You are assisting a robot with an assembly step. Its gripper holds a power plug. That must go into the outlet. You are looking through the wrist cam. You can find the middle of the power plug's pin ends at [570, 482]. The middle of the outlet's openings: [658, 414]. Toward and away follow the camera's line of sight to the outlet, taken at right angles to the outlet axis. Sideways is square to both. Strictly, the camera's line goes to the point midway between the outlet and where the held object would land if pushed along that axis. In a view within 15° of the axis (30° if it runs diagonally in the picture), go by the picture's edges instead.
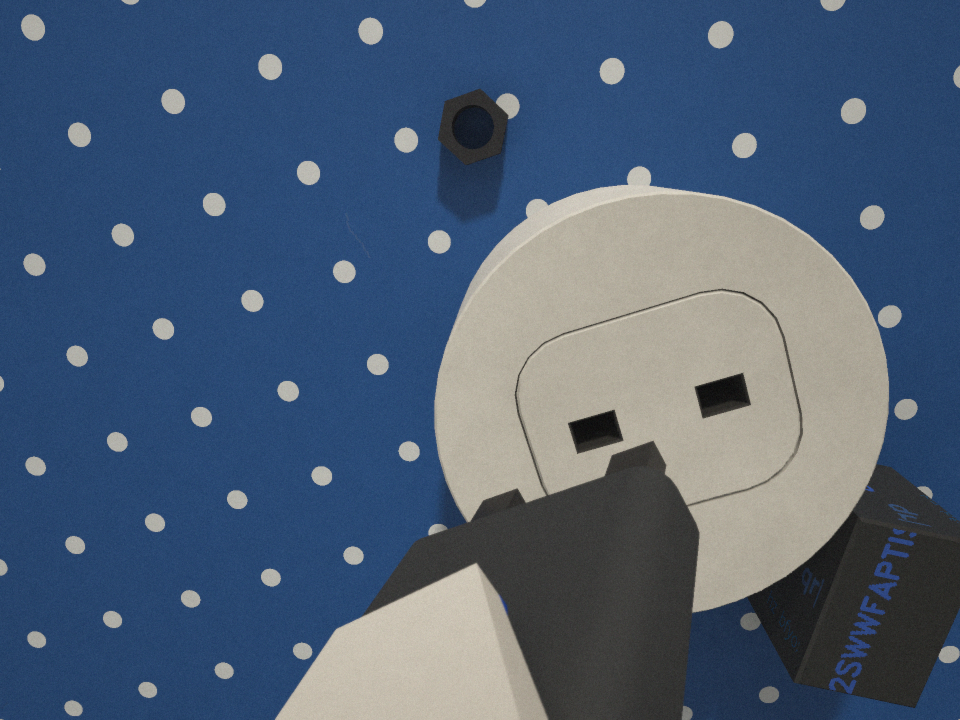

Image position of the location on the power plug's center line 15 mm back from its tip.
[545, 541]

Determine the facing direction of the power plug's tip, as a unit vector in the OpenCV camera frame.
[0.32, -0.35, 0.88]

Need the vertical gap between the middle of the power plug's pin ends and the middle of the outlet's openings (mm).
20.0 mm

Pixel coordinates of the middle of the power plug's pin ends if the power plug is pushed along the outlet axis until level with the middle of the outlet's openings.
[561, 432]

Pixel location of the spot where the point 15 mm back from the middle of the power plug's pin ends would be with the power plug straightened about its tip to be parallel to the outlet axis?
[579, 532]

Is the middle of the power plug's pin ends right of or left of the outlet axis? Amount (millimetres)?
left, 16.5 mm

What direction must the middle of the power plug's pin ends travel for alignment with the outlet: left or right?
right

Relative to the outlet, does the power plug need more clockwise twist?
Yes.

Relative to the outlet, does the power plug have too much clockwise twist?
No.

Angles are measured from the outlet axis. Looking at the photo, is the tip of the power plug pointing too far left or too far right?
It's pointing too far right.
